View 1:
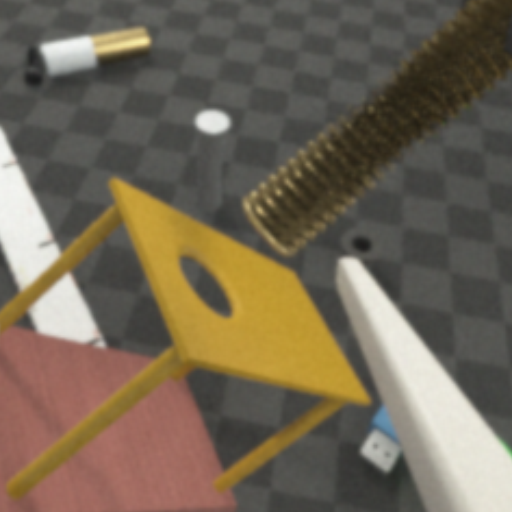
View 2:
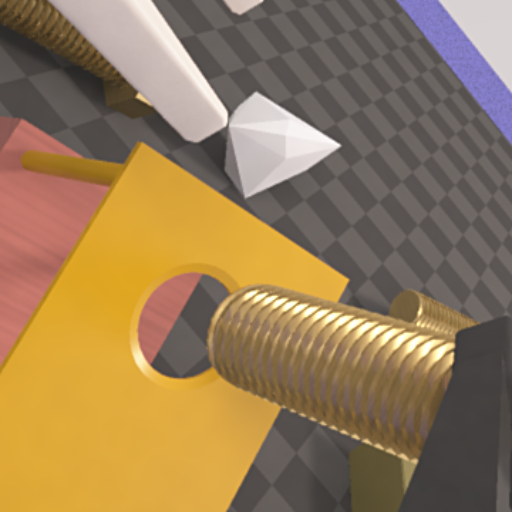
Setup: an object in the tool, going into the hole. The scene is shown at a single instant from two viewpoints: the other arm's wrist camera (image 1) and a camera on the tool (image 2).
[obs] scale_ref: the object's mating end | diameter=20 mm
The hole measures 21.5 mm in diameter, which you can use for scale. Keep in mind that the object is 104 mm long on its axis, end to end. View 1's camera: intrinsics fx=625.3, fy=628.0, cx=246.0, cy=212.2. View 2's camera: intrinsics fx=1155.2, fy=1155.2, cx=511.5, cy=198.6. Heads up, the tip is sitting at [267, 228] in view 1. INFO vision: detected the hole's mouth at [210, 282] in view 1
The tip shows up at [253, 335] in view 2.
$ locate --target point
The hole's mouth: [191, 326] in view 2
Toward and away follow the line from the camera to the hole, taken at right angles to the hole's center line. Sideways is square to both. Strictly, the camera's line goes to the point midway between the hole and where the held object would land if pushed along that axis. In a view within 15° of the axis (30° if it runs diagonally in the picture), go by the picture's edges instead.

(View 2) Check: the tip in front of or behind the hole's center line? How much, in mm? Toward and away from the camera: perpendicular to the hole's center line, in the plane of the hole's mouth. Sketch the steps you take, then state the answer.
View 2: tip at [253, 335], hole at [191, 326]
View 1: tip at [267, 228], hole at [210, 282]
Let g be the gap along the axis, d the offset away from view 2's camera, and s the offset downward in view 2
s ≈ -2.5 mm
In view 2 it looks 10.8 mm out along the axis: 0.48 g + 0.88 d + 0.01 s = 10.8
In view 1 it looks 19.8 mm out along the axis: 0.93 g + 0.16 d + 0.32 s = 19.8
Solving: g = 22.1 mm, d = 0.2 mm
So: 0.2 mm behind
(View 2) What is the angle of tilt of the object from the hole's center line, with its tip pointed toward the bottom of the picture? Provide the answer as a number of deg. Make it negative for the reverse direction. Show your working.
Tip at [253, 335]
50 mm back along its center line: [418, 393]
If it were straight, that would be at [418, 393]
The difference has a component of 0.0 px toward the top of the picture
At about 6.68 px/mm, that's 0.0 / 6.68 = 0.0 mm
Its rear end leans asin(0.0 / 50) = 0° that way
So: 0
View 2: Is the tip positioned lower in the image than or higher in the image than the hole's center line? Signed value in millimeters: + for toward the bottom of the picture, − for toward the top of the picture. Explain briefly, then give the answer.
Tip at [253, 335], hole at [191, 326]
Gap along the axis ≈ 22.0 mm
Pushed straight in, it lands at [197, 315]
Its miss has a component of 12.8 px toward the top of the picture
Scale that way ≈ 5.15 px/mm
Offset = 12.8 / 5.15 = 2.5 mm
So: -2.5
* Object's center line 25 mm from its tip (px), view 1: [342, 163]
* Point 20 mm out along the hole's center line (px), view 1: [265, 235]
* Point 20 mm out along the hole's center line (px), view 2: [241, 345]
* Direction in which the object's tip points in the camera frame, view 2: [-0.67, -0.09, 0.74]
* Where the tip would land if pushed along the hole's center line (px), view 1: [204, 280]
